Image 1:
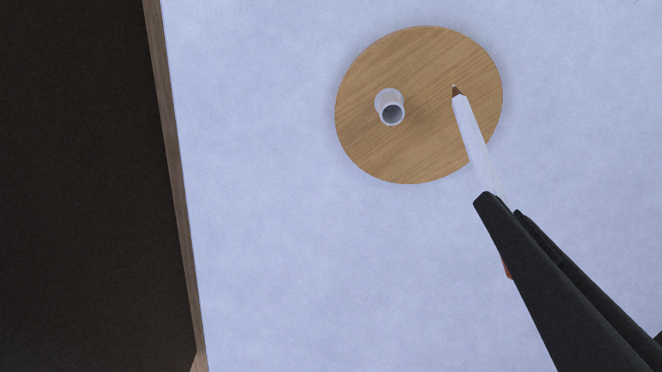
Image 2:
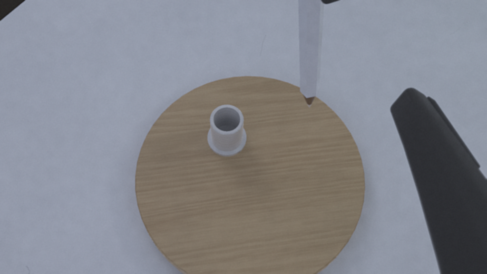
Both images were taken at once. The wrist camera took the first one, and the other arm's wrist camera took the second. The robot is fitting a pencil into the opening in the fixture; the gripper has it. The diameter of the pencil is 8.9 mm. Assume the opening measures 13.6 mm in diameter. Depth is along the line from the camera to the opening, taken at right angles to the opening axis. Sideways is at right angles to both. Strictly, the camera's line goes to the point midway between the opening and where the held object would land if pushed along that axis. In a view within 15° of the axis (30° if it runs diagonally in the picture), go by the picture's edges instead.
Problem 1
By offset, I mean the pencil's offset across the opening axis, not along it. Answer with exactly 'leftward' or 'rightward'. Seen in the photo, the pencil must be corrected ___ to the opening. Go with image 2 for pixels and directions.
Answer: leftward

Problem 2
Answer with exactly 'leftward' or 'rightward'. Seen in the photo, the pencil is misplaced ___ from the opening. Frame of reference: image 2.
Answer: rightward

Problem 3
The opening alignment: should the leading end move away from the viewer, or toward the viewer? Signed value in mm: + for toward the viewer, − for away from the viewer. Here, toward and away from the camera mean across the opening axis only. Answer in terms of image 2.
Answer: 8

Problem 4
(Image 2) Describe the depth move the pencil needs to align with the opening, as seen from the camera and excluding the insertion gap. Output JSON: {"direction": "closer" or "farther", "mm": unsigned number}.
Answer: {"direction": "closer", "mm": 8}

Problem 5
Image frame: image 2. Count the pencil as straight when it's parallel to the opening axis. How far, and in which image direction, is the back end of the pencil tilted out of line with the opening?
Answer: 6° to the left

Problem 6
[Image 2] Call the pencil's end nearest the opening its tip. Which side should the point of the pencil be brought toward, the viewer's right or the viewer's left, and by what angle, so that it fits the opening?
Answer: The viewer's left, 6°

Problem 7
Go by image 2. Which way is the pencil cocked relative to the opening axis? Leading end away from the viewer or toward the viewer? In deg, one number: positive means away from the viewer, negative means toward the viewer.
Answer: 6
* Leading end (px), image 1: (453, 84)
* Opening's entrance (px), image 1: (392, 114)
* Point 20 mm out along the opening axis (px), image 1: (395, 126)
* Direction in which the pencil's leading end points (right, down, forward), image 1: [0.10, -0.67, 0.74]
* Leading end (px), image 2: (309, 106)
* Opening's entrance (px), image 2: (226, 119)
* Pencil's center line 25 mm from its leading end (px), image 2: (309, 85)
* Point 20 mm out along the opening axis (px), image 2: (226, 100)
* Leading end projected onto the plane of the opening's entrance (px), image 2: (306, 115)
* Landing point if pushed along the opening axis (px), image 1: (449, 79)

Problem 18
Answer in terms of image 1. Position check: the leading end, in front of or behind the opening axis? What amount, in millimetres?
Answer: 2 mm in front
